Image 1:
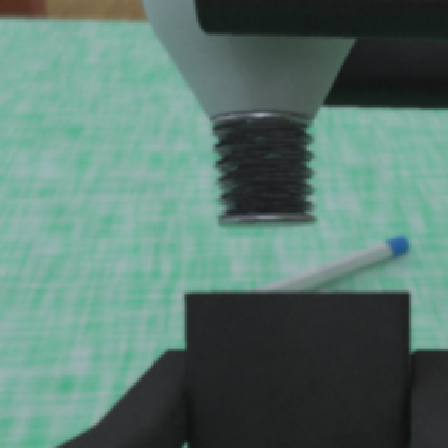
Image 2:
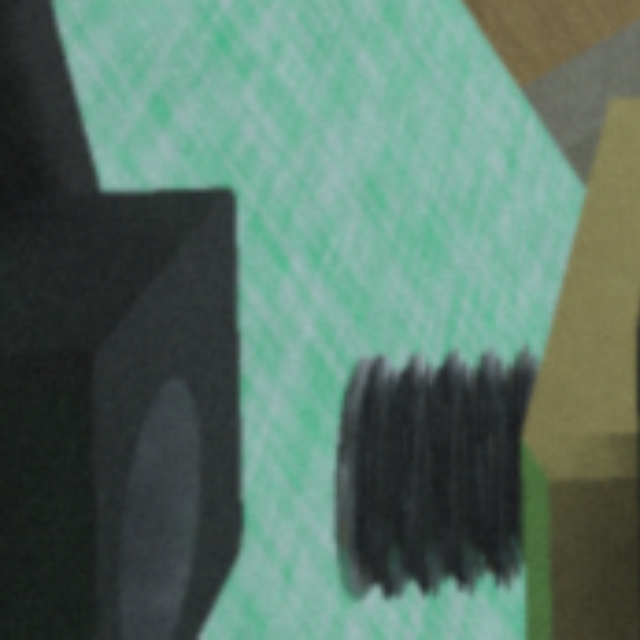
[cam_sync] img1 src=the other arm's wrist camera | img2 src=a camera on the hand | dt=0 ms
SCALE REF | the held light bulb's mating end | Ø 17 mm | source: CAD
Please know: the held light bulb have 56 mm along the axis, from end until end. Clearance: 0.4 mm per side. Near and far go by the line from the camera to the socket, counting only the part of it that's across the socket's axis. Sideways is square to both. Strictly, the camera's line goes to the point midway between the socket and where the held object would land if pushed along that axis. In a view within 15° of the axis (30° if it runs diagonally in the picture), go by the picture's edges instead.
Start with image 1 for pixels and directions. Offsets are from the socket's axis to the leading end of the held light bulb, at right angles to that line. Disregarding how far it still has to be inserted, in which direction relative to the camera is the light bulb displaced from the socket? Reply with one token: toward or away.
away

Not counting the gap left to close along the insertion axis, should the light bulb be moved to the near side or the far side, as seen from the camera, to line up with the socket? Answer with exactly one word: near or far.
near

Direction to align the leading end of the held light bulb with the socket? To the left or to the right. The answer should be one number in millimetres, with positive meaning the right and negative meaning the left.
10.0

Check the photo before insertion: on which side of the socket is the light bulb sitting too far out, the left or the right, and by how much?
The left, 10.0 mm

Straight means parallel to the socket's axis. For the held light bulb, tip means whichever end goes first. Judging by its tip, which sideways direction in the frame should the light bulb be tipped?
Left

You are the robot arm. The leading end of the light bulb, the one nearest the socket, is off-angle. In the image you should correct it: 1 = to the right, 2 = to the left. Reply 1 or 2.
2
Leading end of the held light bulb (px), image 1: (267, 225)
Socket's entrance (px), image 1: (330, 291)
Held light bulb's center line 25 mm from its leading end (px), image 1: (259, 68)
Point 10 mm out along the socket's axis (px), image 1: (330, 229)
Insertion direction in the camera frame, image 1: [0.00, 1.00, 0.08]
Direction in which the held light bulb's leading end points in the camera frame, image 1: [0.04, 0.99, 0.09]
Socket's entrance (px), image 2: (162, 520)
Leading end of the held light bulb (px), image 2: (353, 476)
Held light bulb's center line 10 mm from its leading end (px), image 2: (489, 466)
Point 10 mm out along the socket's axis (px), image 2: (309, 515)
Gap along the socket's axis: 10.9 mm
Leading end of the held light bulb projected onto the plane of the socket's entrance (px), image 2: (206, 482)
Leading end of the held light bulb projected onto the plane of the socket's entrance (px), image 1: (268, 291)

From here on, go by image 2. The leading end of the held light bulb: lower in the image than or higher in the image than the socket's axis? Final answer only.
Higher

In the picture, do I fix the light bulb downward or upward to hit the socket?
Fix it downward in the picture.

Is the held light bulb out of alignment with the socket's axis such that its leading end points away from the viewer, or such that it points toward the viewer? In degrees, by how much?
Toward, 1.6°
